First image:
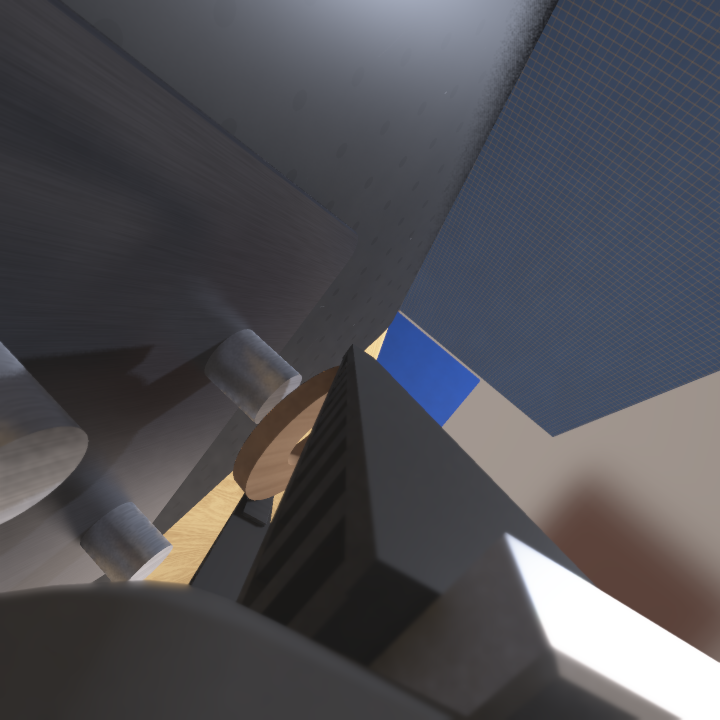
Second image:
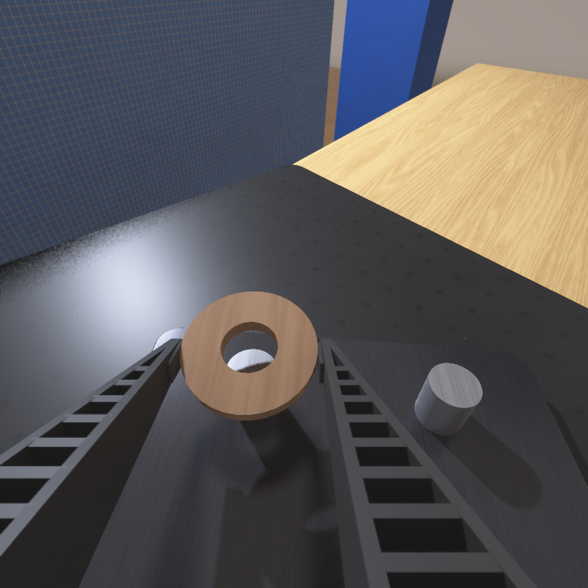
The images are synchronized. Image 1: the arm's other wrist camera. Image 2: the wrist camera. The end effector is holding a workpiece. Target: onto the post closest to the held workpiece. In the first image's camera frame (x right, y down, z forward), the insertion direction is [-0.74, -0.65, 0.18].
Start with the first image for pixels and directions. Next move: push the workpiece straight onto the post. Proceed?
Not yet. Tilt the workpiece's rear end 4° toward the top of the picture and 10° away from the viewer, pivoting on its leading end. Move the workpiece 0.9 mm toward the top of the picture and 0.5 mm away from the viewer. Then slide it straight on.
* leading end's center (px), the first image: [302, 425]
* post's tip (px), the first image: [278, 399]
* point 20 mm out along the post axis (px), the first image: [327, 444]
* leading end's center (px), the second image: [251, 354]
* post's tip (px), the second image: [251, 369]
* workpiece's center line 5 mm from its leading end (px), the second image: [249, 347]
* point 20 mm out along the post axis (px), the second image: [248, 335]
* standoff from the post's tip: 10.8 mm
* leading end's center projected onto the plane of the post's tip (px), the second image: [252, 371]
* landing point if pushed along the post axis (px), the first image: [276, 401]
